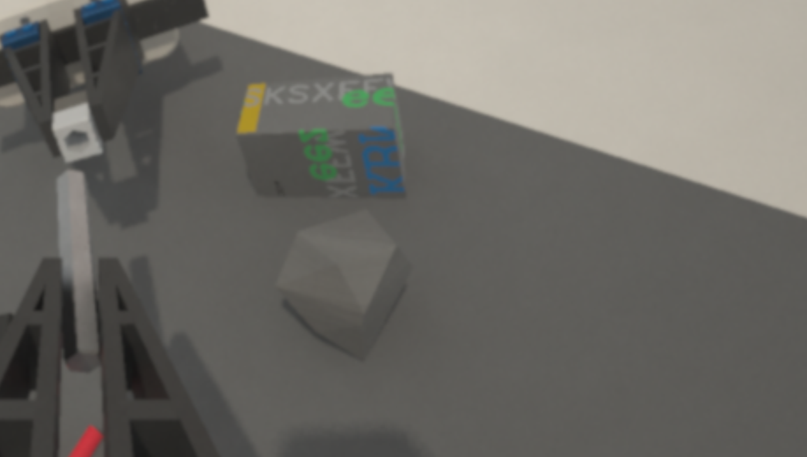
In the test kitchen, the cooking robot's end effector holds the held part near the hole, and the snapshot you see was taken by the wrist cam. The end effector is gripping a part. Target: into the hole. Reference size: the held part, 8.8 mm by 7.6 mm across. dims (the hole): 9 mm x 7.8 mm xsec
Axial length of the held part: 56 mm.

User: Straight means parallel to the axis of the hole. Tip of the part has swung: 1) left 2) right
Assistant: 1
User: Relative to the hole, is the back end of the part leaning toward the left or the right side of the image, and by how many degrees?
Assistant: Toward the right side, 3 degrees
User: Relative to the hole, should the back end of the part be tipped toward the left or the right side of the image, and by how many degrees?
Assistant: Toward the left side, 3 degrees
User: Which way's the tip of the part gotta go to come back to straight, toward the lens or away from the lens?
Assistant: Away
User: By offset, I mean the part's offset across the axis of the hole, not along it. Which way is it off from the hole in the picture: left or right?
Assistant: Left
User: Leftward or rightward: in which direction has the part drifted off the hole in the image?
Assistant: Leftward
